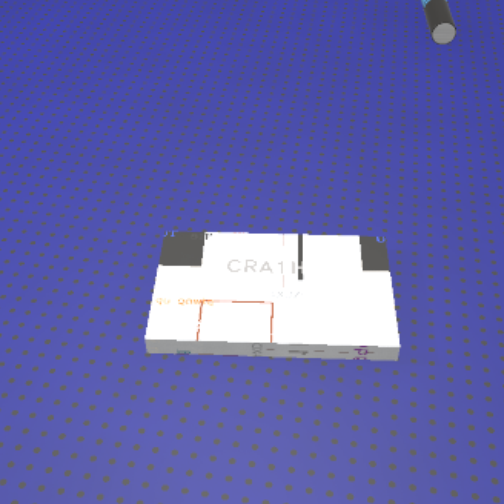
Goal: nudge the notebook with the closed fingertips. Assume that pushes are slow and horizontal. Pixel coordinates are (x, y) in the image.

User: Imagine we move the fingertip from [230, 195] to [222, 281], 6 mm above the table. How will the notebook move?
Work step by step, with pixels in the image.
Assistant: In the image, it goes mostly down.
The center of mass is at [273, 291].
The push's line passes left of the center of mass.
Pushing down, left of the center of mass, turns it counterclockwise.
Answer: It slides, and turns counterclockwise by about 25° (seen from above).
